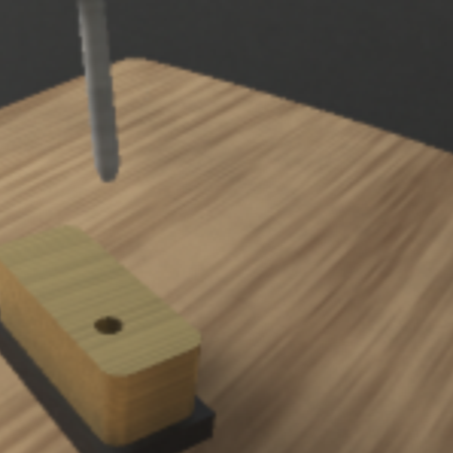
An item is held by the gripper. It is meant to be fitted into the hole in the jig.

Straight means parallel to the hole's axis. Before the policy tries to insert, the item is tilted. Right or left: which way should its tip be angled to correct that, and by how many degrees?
Left, 6 degrees
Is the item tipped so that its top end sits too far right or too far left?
left
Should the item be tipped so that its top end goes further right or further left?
right
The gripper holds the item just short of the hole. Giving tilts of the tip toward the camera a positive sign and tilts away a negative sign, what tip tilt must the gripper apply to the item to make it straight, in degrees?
-19°
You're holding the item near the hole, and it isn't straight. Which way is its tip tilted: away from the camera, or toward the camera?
toward
